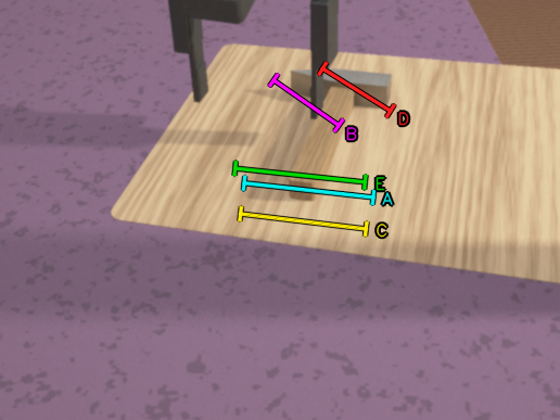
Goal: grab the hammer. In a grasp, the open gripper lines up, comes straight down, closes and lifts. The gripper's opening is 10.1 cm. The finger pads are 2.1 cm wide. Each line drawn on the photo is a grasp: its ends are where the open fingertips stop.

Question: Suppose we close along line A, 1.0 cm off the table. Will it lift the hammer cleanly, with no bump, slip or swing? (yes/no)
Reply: no
